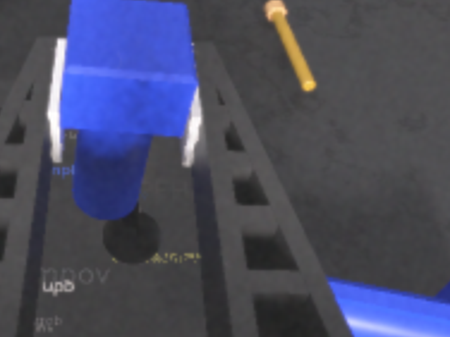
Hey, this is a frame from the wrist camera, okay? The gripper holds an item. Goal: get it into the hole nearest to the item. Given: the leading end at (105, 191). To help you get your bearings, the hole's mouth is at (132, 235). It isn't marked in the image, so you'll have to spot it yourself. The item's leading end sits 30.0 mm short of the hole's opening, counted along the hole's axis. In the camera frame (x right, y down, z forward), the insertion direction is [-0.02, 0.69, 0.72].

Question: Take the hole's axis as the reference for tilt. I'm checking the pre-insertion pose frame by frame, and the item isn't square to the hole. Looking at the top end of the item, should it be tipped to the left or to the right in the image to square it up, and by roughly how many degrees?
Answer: To the left, about 4°
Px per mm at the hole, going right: 3.3

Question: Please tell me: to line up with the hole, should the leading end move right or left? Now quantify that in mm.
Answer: 8.0 mm right

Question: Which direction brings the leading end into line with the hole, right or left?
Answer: Right

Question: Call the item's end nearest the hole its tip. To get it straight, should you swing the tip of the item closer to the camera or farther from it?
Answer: farther

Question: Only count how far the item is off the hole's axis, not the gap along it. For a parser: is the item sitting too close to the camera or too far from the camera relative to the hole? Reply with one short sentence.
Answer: It is too close to the camera.

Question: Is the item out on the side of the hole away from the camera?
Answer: No
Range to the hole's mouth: 17.0 cm
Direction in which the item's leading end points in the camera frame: [-0.10, 0.71, 0.69]
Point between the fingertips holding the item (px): (123, 65)
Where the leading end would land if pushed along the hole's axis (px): (104, 248)
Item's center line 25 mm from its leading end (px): (115, 126)
